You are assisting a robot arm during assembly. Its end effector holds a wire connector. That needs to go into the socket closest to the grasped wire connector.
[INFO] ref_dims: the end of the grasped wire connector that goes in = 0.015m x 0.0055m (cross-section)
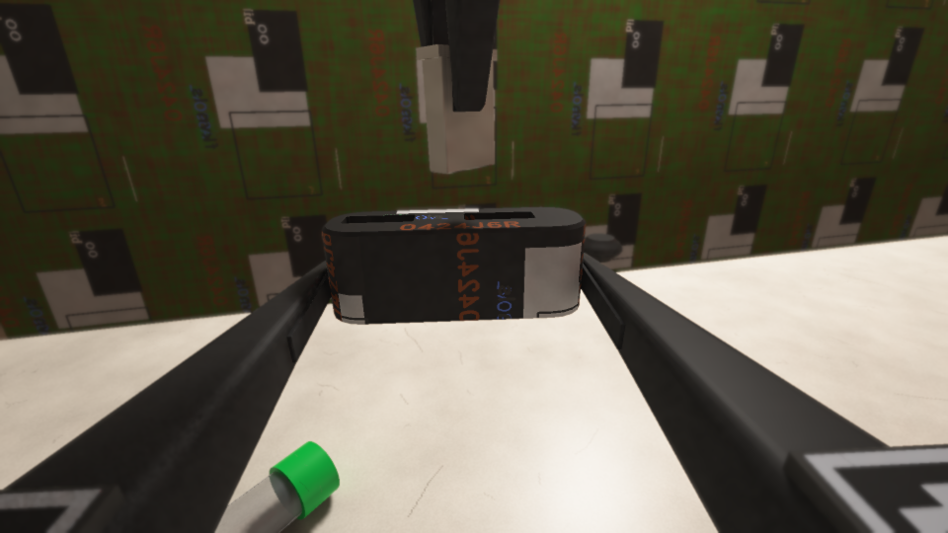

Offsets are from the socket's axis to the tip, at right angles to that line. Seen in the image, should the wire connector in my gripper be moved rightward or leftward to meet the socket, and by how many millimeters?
Rightward, 8 mm
